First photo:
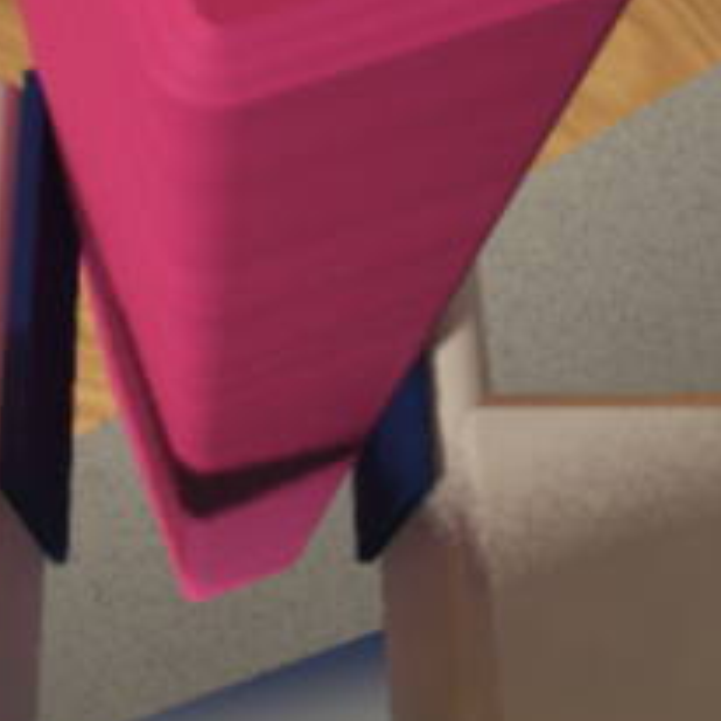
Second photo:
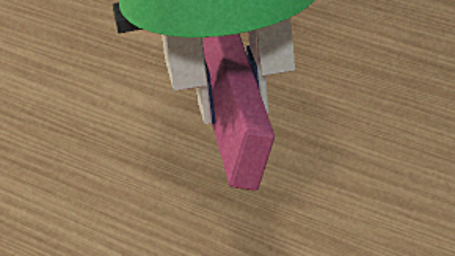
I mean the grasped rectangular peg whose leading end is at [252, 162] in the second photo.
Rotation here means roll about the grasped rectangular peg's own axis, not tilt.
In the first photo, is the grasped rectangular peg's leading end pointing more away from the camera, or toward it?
Away
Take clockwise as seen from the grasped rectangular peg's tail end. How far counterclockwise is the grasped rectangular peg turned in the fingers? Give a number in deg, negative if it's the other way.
20
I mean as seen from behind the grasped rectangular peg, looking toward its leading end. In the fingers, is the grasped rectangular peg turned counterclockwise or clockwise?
Counterclockwise
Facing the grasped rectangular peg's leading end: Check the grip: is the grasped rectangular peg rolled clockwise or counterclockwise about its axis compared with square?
Clockwise
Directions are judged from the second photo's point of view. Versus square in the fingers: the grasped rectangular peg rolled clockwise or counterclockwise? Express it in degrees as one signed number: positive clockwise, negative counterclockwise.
20
